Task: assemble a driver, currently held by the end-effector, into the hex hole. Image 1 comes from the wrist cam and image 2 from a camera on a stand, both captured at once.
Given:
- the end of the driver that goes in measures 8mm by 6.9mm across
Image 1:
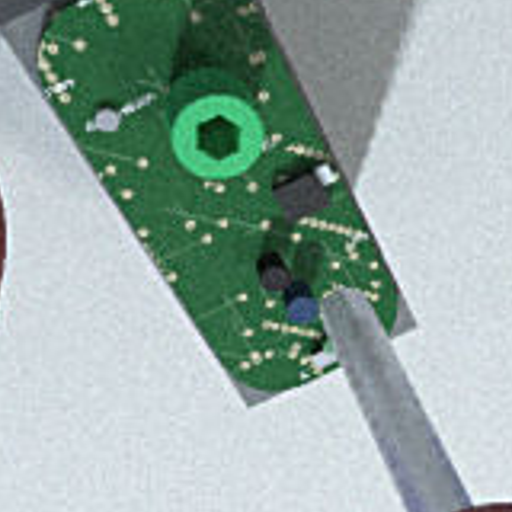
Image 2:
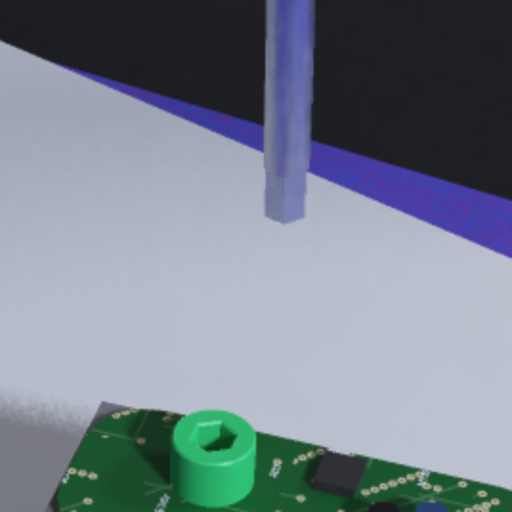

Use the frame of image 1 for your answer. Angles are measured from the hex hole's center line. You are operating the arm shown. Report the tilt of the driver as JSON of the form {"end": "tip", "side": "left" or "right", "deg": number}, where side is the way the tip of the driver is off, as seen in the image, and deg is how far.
{"end": "tip", "side": "left", "deg": 2}
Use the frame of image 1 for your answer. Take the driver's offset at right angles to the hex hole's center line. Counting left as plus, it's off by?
-8.6 mm
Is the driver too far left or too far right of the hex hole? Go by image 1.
right
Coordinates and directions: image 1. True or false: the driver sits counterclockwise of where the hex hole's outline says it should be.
True.
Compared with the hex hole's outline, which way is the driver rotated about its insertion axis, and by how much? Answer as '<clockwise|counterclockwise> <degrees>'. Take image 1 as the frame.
counterclockwise 12
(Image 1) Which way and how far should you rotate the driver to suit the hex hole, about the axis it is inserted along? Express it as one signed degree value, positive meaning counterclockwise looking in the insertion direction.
-12°
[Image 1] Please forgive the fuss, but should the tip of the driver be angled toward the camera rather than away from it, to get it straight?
Yes
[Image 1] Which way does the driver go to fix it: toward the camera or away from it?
Toward the camera, 7.8 mm.
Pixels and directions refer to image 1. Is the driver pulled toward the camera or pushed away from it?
pushed
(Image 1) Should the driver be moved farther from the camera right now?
No
